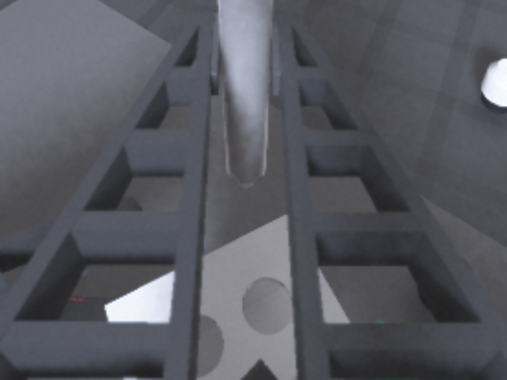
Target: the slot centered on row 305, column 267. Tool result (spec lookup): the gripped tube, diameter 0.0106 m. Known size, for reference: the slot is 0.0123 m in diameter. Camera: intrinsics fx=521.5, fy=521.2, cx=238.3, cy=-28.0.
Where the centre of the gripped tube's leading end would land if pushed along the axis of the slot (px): (246, 191)
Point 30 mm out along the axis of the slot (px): (271, 250)
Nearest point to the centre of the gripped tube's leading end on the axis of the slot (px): (268, 298)
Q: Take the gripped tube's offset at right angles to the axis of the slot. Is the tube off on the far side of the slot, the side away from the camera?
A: Yes
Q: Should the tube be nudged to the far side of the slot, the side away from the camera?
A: No
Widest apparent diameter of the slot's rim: 58 px
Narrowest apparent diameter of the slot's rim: 51 px
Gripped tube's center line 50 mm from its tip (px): (245, 64)
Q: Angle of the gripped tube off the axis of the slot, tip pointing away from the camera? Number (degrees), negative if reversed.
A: 0
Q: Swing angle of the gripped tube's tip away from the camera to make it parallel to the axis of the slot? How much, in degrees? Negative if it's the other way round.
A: 0
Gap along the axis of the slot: 4.0 mm
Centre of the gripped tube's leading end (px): (246, 184)
